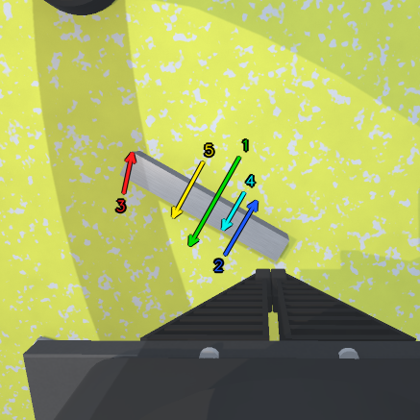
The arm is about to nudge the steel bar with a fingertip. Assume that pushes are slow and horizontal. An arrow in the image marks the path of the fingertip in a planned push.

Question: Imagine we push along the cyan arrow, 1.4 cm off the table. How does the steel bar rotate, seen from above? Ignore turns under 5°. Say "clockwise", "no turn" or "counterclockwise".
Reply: clockwise
